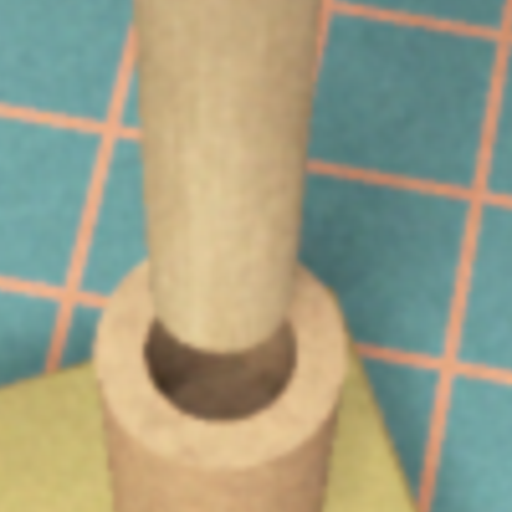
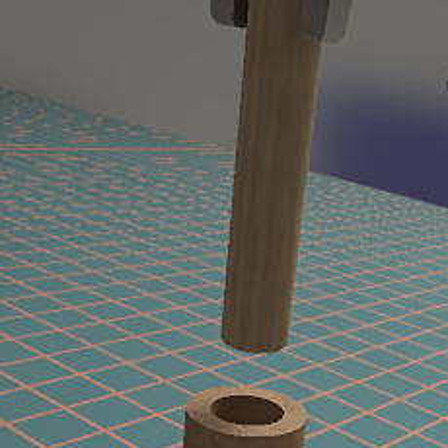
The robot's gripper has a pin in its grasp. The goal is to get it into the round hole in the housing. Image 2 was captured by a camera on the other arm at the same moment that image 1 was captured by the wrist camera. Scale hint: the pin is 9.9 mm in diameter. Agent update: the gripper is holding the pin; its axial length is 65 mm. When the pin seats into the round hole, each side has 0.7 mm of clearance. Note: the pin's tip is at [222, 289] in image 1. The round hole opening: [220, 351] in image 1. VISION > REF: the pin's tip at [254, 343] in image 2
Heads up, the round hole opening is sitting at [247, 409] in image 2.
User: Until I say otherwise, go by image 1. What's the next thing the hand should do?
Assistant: It's lined up and straight, so push it straight in.
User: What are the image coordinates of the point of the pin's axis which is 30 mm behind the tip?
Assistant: [226, 61]
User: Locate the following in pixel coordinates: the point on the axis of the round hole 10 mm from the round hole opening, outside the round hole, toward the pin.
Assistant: [221, 294]
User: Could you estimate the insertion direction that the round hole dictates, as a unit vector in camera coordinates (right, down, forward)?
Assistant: [0.00, 0.36, 0.93]
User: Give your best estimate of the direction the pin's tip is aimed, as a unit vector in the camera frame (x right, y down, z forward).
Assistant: [0.00, 0.36, 0.93]
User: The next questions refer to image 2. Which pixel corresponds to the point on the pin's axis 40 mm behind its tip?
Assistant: [282, 56]
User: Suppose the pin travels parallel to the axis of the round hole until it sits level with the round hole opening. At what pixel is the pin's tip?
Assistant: [247, 409]
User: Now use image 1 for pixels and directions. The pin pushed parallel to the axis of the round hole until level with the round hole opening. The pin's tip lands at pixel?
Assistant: [220, 351]
